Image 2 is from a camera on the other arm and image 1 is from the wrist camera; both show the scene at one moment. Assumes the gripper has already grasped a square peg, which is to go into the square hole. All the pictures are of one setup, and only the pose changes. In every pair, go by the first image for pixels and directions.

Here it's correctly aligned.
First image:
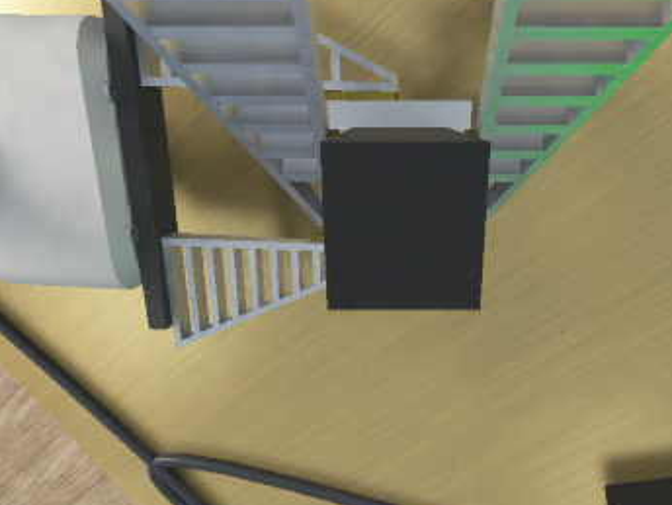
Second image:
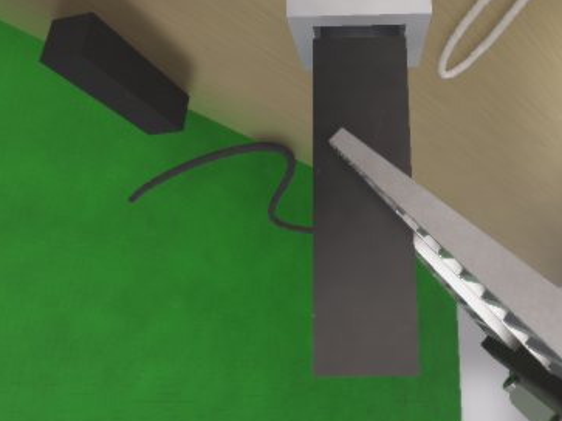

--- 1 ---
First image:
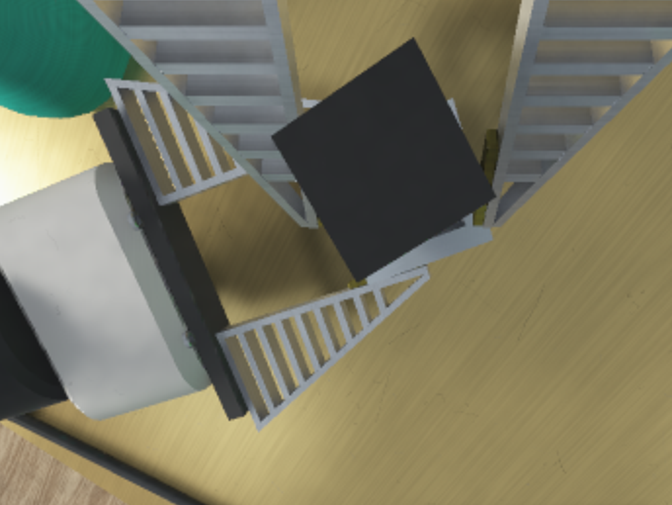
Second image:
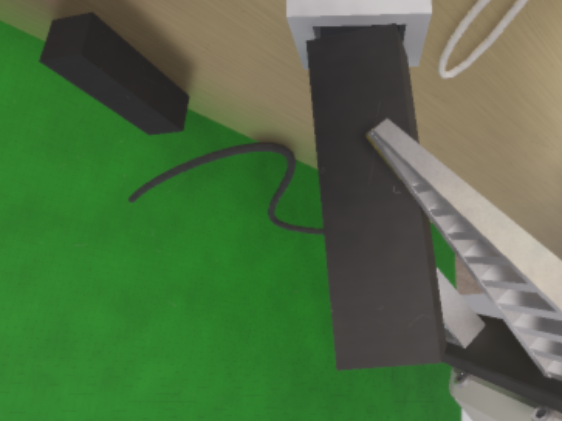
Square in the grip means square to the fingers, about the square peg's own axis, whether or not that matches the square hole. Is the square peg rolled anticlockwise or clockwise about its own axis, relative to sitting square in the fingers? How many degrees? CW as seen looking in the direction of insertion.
anticlockwise, 31°
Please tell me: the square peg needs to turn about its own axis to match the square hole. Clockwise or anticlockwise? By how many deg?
clockwise, 11°
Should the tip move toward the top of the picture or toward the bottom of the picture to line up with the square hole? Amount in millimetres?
0.0 mm
